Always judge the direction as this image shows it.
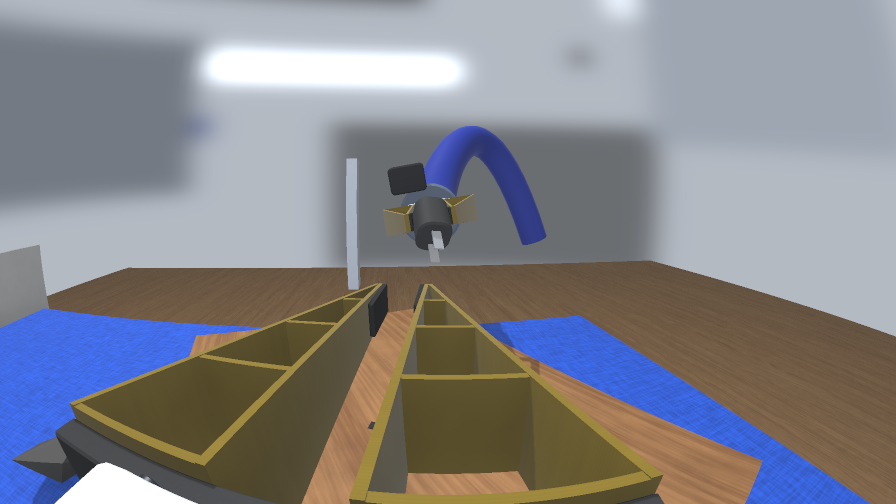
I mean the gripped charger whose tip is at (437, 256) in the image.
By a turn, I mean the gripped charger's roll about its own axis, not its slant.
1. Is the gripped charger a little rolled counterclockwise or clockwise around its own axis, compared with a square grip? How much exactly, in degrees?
clockwise, 19 deg
